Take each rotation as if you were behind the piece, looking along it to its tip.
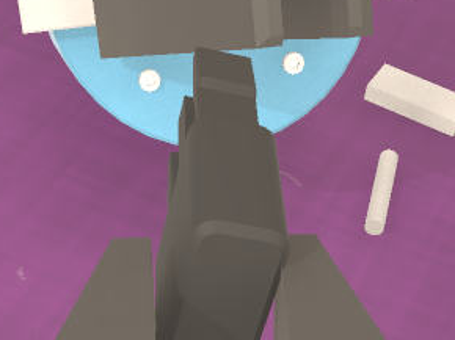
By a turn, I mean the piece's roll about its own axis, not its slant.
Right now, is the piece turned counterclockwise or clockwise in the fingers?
clockwise
